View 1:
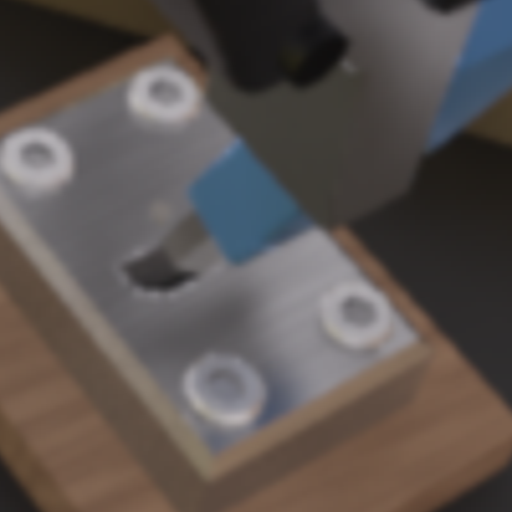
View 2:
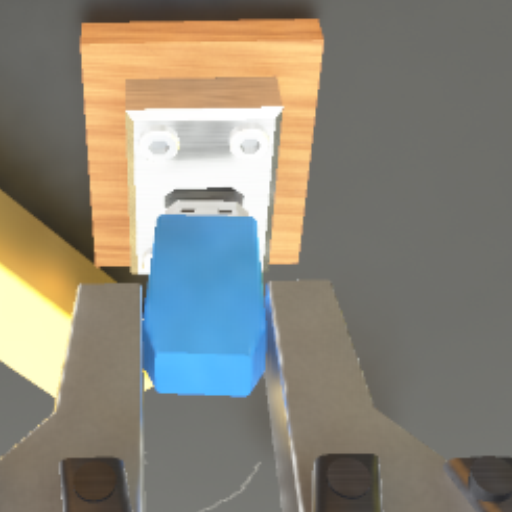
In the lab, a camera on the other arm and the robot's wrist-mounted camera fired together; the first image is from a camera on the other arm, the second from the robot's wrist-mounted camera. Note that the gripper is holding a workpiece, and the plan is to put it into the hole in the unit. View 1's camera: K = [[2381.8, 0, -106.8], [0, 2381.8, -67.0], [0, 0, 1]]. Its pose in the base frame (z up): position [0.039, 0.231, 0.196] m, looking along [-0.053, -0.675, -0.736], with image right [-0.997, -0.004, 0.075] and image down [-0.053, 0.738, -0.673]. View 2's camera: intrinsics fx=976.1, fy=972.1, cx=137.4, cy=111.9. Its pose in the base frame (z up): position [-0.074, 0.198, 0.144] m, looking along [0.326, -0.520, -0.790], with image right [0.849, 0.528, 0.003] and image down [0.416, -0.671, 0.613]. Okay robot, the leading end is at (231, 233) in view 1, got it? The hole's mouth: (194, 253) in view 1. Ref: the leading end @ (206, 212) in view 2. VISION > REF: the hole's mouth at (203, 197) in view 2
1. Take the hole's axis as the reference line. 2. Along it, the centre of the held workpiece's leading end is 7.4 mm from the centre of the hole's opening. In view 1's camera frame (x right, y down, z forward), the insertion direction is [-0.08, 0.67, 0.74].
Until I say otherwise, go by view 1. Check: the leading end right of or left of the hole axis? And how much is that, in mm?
right, 2.7 mm

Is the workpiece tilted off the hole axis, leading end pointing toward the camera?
no

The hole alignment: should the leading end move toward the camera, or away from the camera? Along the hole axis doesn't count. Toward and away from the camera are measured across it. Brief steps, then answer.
View 1: leading end at (231, 233), hole at (194, 253)
View 2: leading end at (206, 212), hole at (203, 197)
Let g be the gap along the axis, d the offset away from view 1's camera, and s the offset to the right in view 1
s ≈ 2.7 mm
In view 1 it looks 2.7 mm out along the axis: 0.6 g + 0.8 d - 0.01 s = 2.7
In view 2 it looks 0.3 mm across the axis (right is positive): -0.83 d - 0.56 s = 0.3
Solving: g = 7.5 mm, d = -2.2 mm
Final answer: away

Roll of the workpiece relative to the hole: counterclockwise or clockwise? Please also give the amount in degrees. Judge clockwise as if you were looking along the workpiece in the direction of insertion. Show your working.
Across its leading end, its midline runs from (218, 211) to (244, 255)
Matched to the hole, that would run from (218, 211) to (244, 255)
So it's rolled about 0°
Final answer: 0°
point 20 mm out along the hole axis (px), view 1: (233, 119)
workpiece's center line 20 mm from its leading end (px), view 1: (333, 146)
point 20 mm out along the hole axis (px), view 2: (210, 281)
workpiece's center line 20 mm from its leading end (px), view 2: (205, 269)
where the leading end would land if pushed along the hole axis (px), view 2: (204, 183)
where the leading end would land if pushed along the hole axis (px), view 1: (217, 280)
